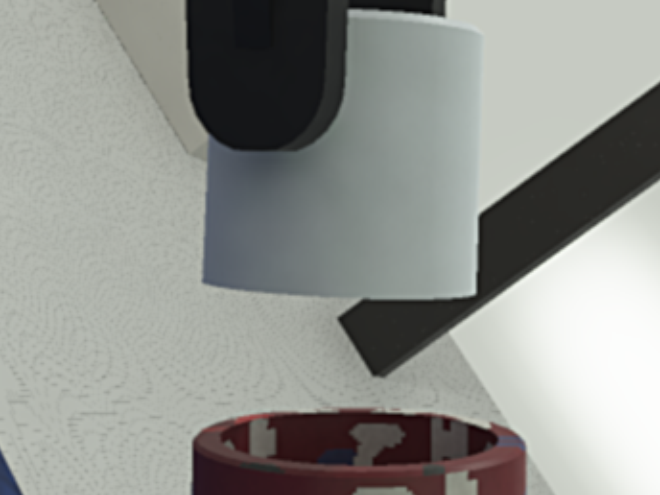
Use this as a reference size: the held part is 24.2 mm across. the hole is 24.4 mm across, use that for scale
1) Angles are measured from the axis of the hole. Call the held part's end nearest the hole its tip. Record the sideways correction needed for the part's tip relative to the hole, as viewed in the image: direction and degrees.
Right, 2°
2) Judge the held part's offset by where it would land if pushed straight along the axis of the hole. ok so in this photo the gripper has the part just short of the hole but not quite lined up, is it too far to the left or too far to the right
too far to the left
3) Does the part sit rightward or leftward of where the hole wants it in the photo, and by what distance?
Leftward, 1.8 mm
